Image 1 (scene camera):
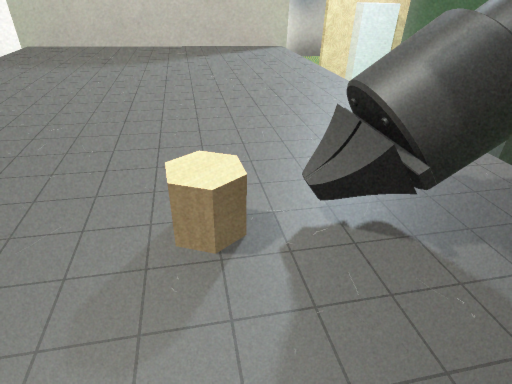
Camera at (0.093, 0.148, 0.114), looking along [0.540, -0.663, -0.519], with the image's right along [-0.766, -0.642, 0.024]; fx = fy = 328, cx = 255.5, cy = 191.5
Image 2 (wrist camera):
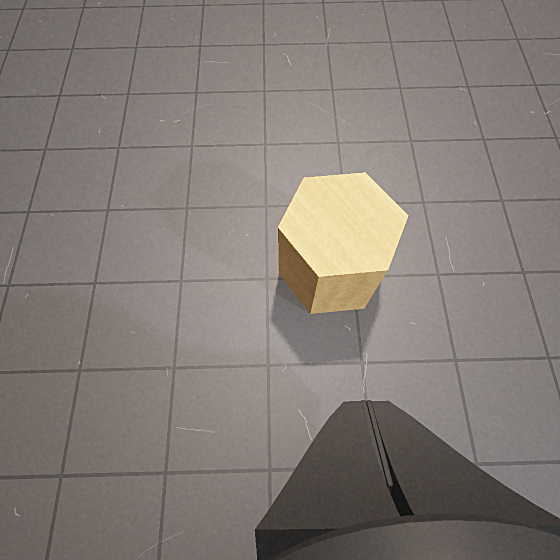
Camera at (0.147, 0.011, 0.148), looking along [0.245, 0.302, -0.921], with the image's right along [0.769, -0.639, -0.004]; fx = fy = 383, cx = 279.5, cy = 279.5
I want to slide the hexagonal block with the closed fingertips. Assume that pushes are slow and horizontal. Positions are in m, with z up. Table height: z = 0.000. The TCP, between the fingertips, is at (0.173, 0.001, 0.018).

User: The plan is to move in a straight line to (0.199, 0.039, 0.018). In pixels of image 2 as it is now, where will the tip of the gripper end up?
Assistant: (340, 280)

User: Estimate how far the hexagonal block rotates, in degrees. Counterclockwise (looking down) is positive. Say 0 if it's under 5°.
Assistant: 0

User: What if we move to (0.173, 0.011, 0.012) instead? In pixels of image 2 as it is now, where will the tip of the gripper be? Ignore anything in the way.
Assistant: (338, 390)

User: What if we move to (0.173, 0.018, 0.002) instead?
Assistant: (323, 380)
